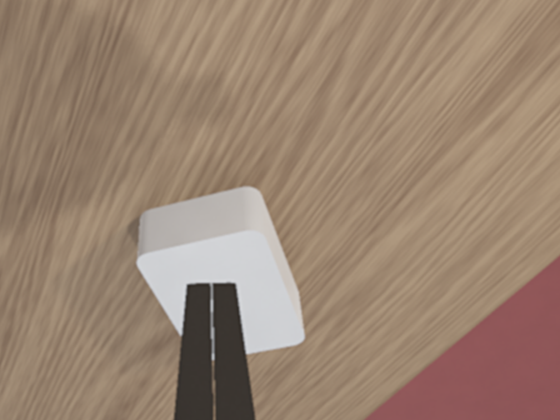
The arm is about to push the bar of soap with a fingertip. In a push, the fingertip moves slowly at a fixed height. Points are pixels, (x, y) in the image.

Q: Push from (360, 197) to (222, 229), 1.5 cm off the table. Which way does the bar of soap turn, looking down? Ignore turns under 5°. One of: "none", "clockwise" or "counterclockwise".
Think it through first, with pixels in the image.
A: In the image, it goes mostly left.
The center of mass is at (224, 280).
The push's line passes above the center of mass.
Pushing left, above the center of mass, turns it counterclockwise.
Answer: counterclockwise
